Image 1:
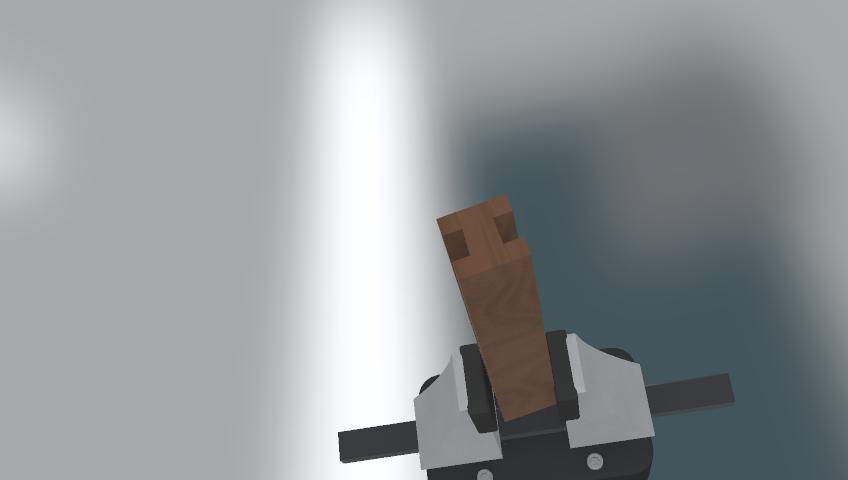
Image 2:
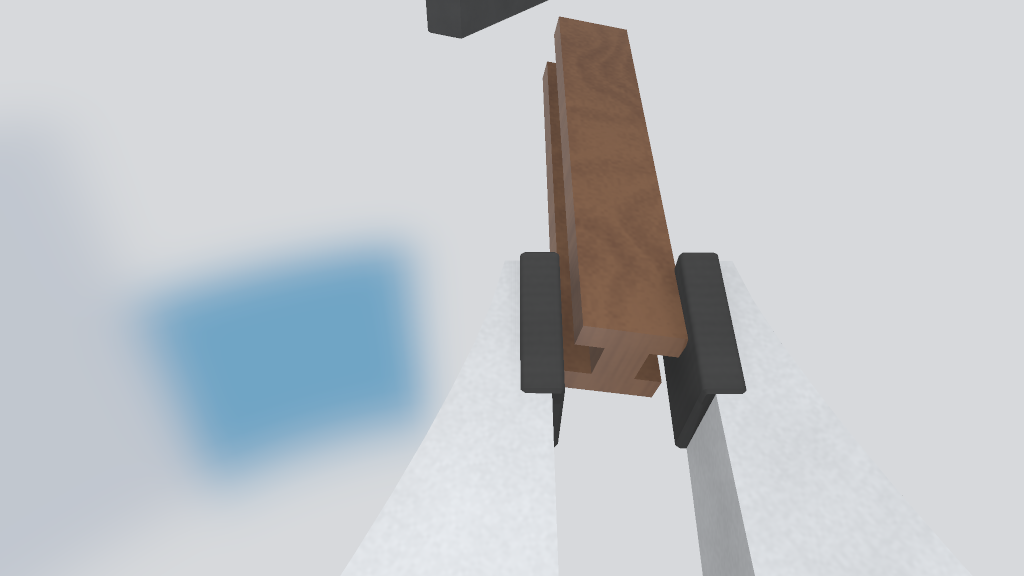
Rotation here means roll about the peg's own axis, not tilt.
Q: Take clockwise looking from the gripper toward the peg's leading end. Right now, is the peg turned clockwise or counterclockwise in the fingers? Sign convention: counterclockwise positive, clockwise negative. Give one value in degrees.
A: -12
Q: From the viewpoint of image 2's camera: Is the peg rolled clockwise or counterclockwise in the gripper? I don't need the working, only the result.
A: Clockwise
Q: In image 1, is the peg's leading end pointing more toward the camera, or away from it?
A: Toward
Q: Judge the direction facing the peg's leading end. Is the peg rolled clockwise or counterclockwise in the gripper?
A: Counterclockwise
